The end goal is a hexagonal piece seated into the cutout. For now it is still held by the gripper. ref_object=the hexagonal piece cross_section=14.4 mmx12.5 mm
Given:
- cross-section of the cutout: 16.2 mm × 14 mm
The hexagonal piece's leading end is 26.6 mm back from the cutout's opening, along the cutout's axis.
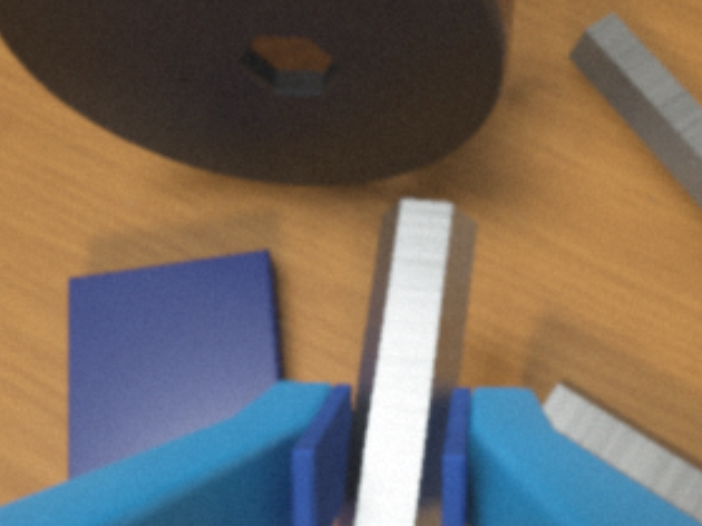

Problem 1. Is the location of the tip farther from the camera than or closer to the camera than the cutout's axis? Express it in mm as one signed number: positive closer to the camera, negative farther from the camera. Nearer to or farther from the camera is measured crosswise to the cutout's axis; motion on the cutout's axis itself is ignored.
5.9

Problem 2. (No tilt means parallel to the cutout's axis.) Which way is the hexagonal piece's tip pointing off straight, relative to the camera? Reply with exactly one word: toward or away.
toward

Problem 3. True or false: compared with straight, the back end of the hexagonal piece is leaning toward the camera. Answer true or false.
false

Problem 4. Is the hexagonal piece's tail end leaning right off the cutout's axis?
No

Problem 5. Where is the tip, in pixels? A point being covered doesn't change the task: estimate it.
(429,219)

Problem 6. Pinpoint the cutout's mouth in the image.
(289,67)

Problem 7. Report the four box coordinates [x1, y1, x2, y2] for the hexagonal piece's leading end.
[384, 199, 474, 237]

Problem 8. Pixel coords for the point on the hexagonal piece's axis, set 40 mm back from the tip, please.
(394,488)

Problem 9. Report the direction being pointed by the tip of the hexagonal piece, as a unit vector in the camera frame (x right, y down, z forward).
[0.13, -0.95, 0.28]

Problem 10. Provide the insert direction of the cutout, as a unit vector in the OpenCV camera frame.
[0.09, -0.94, 0.33]

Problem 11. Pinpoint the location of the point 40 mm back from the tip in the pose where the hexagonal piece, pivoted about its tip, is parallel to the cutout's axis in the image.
(404,487)

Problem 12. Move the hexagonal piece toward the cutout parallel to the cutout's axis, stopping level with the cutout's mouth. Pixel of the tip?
(443,69)

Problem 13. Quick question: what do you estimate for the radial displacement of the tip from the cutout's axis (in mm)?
25.2 mm
